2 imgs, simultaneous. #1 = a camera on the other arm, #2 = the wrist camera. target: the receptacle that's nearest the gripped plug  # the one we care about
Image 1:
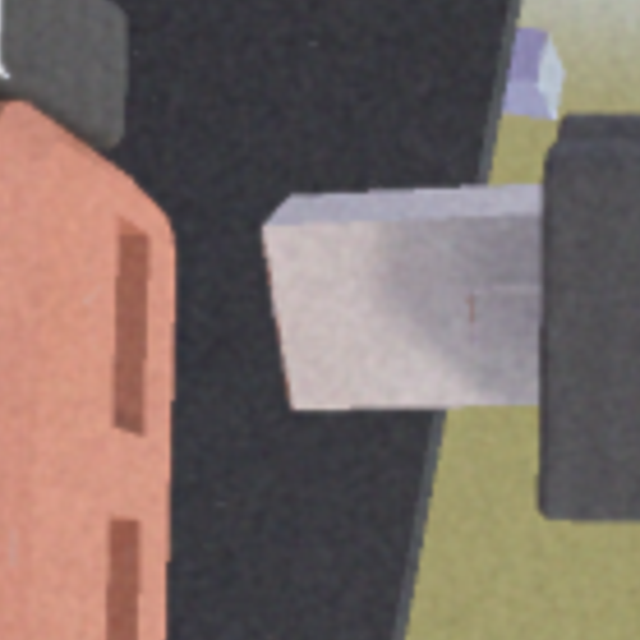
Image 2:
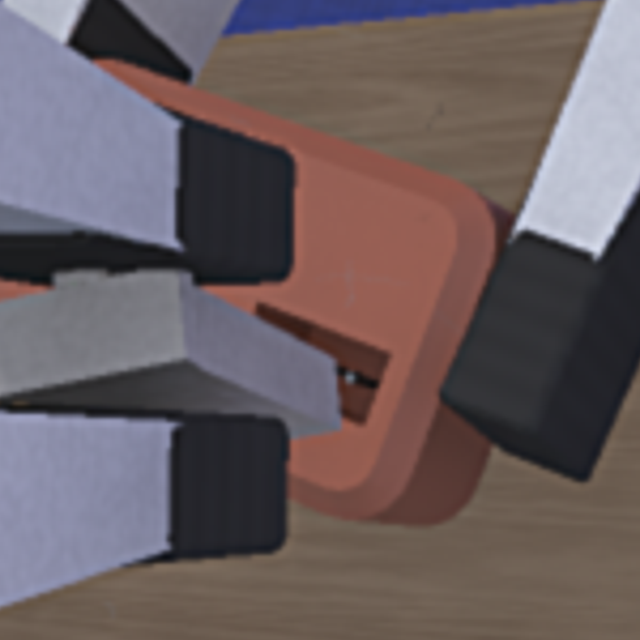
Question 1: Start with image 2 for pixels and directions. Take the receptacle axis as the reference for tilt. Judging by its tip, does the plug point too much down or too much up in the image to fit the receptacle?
down
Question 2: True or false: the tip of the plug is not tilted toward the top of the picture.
True
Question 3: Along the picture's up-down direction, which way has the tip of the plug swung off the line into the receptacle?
Downward
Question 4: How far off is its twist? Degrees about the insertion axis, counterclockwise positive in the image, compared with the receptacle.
+30.9
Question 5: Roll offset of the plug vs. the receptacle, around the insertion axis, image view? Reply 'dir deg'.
ccw 30.9
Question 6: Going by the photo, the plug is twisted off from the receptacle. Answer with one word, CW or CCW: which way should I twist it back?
CW
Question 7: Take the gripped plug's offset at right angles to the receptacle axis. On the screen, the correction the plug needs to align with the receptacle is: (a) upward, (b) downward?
(a) upward
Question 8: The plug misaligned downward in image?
Yes
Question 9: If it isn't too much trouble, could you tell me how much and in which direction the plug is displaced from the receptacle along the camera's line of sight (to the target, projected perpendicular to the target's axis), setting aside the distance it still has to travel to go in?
1.6 mm toward the camera
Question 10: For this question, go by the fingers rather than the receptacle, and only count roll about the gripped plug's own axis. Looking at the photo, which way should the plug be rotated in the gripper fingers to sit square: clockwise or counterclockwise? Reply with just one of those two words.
clockwise
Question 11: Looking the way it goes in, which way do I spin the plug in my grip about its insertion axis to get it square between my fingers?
Clockwise
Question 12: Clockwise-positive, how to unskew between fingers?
+11.0°
